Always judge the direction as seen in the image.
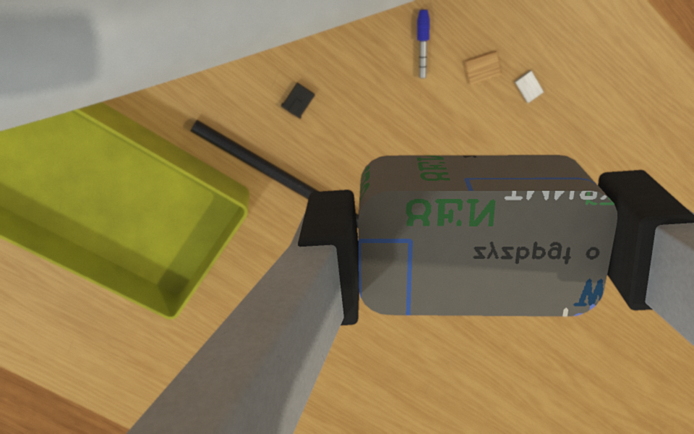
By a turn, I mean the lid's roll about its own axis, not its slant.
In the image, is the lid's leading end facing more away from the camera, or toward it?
away
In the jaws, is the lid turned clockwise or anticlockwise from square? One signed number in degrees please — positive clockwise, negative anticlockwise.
4
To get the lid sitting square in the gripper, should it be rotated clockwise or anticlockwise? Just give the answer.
anticlockwise
